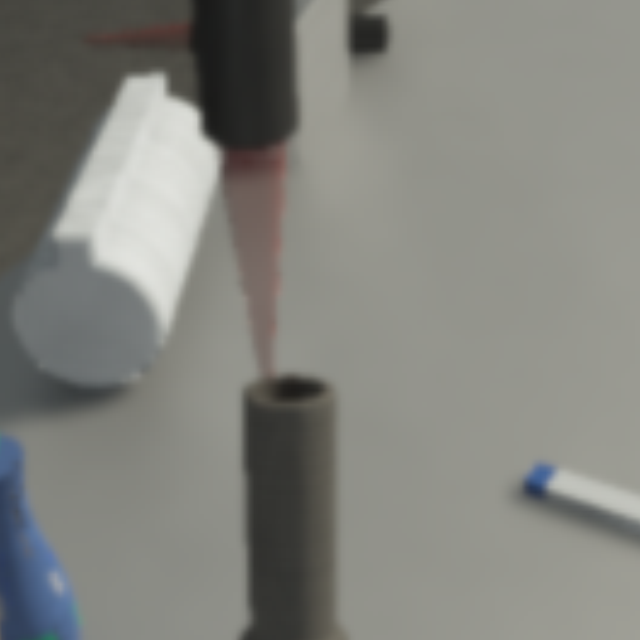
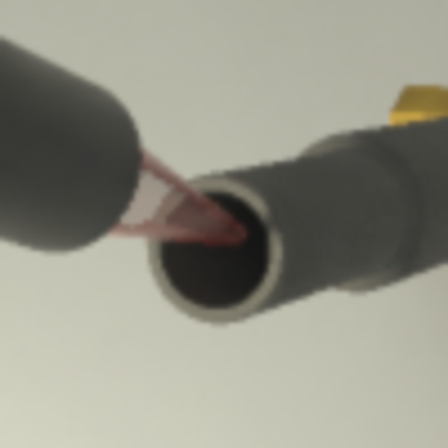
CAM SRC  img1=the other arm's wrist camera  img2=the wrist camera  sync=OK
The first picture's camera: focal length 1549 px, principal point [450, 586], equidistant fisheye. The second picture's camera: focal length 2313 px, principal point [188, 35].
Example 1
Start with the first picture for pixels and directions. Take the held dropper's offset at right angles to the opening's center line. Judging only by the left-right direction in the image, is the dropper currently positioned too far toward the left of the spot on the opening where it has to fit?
Yes
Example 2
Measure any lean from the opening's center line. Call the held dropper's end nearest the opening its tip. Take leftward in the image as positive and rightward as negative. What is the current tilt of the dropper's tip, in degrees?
-2.4°
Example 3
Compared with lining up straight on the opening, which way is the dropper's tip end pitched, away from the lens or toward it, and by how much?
Away from the lens, 12.6°
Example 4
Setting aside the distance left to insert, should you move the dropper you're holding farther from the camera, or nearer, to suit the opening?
Farther
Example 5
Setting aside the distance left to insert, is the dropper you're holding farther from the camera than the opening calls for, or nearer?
Nearer
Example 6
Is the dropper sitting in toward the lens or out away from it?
in
